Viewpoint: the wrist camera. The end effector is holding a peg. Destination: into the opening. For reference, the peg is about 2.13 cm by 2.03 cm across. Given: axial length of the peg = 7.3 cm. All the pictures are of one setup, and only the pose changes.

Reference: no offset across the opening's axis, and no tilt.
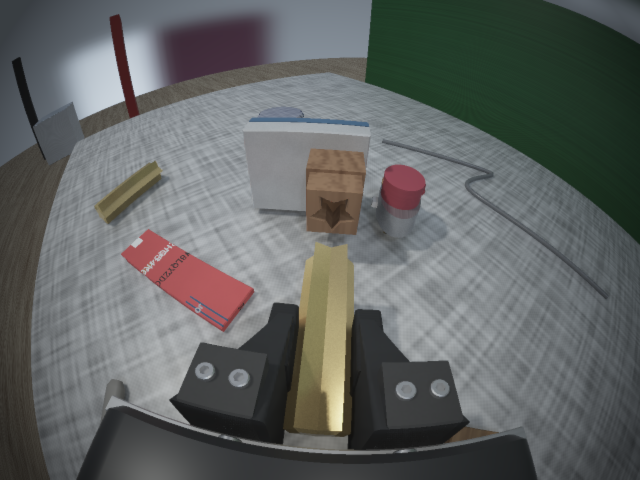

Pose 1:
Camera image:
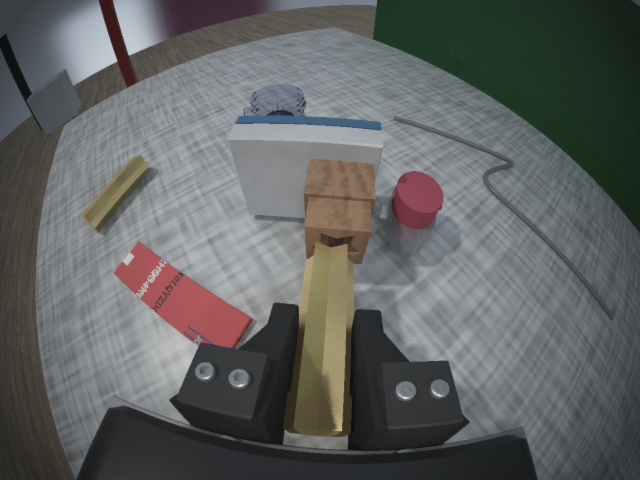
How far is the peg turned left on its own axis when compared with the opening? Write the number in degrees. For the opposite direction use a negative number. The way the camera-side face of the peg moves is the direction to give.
0
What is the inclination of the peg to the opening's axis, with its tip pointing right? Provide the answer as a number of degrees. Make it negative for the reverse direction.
-1
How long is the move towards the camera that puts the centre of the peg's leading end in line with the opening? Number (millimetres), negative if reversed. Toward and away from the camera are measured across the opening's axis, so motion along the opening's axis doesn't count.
-0.2
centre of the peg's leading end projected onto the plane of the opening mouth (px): (331, 246)
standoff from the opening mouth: 4.3 mm

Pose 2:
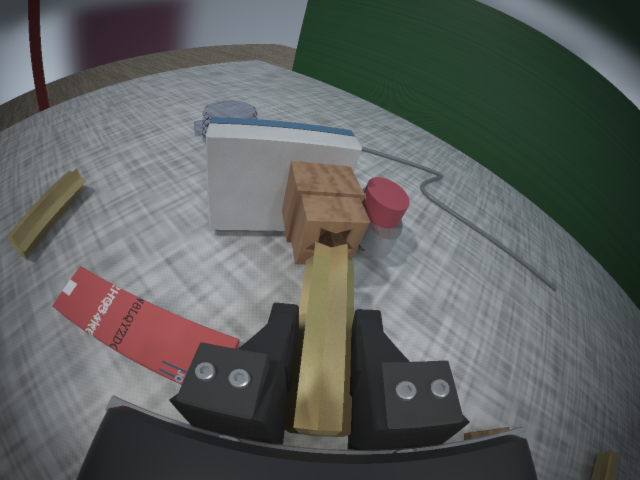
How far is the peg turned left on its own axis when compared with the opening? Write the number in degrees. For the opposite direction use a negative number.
11
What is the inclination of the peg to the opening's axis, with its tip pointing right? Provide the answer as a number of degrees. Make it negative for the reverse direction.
14
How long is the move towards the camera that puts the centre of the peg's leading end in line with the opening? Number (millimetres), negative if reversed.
2.9
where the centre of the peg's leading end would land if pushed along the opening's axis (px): (328, 249)
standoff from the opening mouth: 3.1 mm

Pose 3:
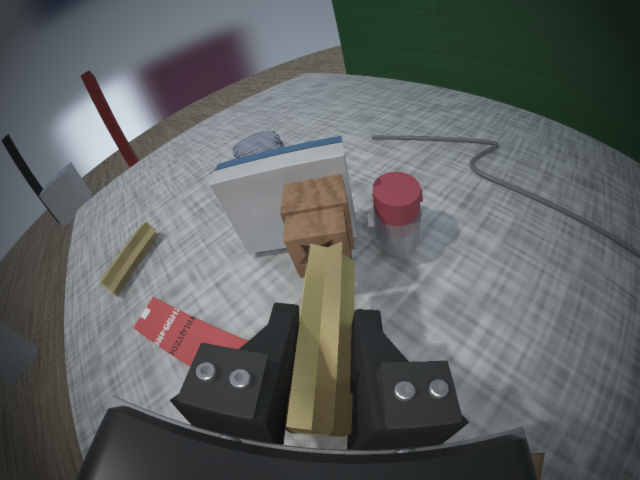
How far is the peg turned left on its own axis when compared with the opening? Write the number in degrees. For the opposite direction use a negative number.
-2
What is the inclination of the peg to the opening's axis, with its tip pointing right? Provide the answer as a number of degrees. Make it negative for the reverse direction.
5
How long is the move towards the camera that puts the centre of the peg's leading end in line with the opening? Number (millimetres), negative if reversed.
-5.0
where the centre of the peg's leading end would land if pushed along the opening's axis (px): (328, 249)
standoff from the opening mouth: 3.1 mm

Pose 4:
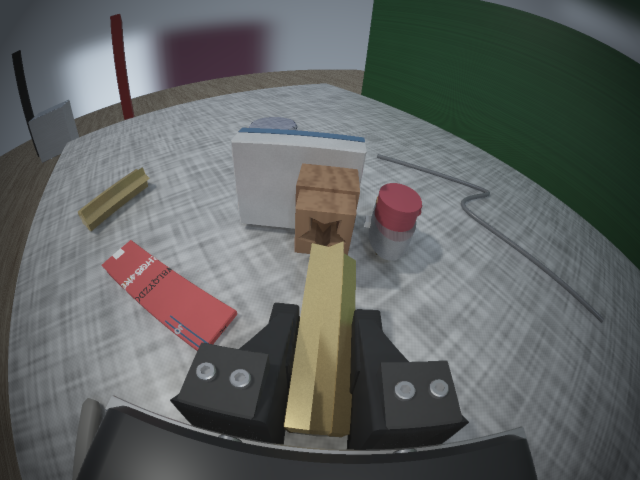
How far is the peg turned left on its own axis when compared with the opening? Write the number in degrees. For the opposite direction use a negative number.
14
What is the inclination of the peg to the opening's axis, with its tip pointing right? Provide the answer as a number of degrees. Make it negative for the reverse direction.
1
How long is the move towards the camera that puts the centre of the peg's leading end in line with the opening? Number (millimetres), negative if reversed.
-1.6
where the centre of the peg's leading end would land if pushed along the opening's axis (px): (332, 233)
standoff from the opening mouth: 13.8 mm

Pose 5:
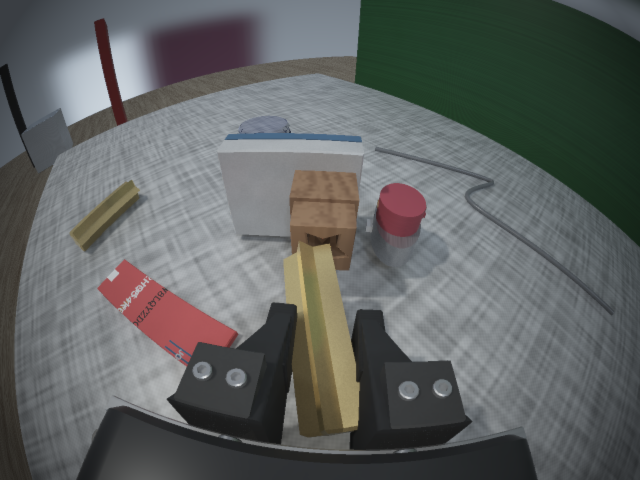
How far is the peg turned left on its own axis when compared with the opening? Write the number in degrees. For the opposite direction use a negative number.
-15
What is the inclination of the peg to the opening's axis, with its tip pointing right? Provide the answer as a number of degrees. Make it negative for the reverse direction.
-10
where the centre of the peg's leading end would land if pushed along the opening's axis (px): (309, 249)
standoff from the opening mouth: 3.0 mm

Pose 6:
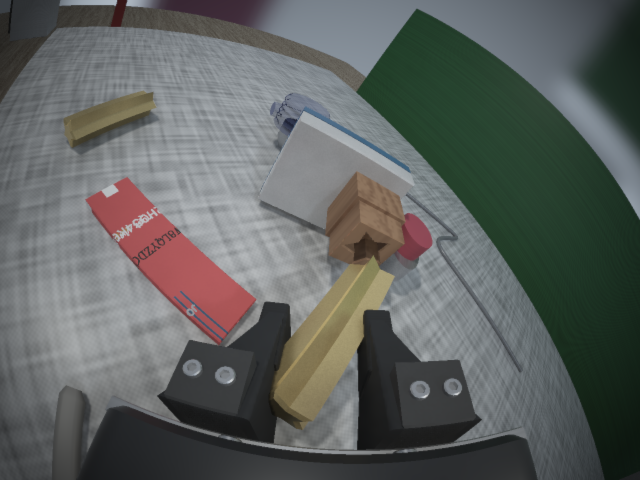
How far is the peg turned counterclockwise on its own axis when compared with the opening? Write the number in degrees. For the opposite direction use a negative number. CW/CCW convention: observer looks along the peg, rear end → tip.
-1
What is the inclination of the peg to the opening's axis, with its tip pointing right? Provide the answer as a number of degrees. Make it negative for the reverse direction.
22
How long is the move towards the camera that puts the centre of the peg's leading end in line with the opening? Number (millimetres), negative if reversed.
-3.0
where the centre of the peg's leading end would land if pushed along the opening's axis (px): (370, 245)
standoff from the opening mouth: 17.9 mm

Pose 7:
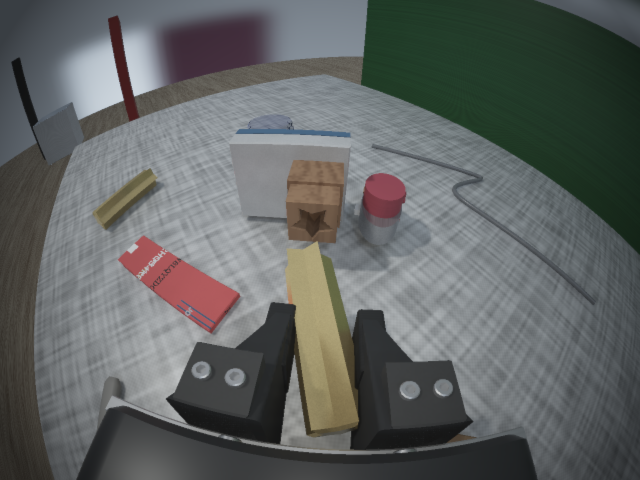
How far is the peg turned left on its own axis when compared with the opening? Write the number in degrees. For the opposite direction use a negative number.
11
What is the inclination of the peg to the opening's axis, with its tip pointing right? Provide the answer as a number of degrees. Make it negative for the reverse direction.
-13
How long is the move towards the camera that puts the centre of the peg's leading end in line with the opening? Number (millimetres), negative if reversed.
-7.9
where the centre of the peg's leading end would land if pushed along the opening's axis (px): (312, 212)
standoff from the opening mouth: 30.3 mm
